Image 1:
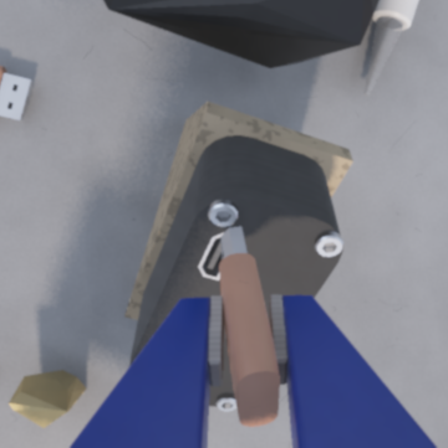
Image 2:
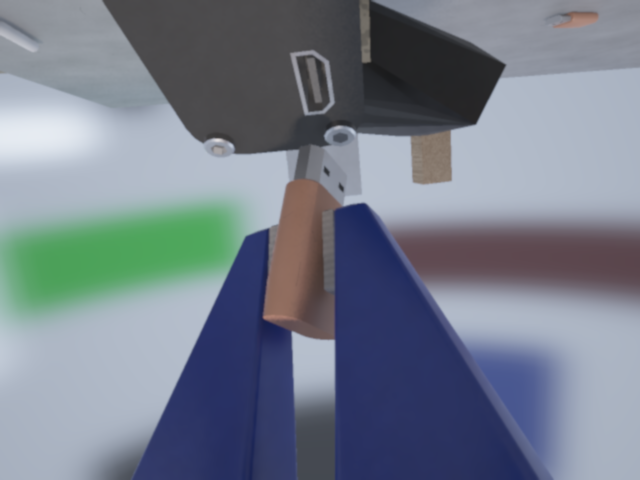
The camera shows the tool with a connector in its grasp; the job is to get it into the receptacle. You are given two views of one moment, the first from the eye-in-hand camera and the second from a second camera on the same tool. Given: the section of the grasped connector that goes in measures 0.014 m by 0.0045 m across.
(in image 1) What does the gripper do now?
Tilt the connector's tail end 8° left and 4° closer to the camera, pivoting on its tip. Twist it 23° clockwise, as seen from its tail end. Shift the connector 3 mm left and 11 mm farther from the camera. Then guide it straight in.
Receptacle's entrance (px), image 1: (217, 255)
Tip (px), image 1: (231, 249)
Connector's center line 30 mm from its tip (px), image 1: (254, 378)
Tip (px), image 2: (327, 163)
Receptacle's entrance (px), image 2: (314, 85)
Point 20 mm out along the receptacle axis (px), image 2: (317, 175)
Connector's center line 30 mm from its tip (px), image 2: (305, 306)
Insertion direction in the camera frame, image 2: [-0.02, -0.91, 0.41]
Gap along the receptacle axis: 10 mm
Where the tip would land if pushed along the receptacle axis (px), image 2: (325, 125)
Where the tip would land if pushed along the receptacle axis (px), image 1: (232, 220)

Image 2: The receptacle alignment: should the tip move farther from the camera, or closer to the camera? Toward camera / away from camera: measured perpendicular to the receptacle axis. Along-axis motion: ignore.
Closer

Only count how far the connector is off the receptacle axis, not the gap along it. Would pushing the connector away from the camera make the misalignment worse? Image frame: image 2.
Yes

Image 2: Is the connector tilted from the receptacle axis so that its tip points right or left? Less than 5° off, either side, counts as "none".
Right

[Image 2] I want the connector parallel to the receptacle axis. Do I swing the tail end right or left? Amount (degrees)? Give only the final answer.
Right, 9°
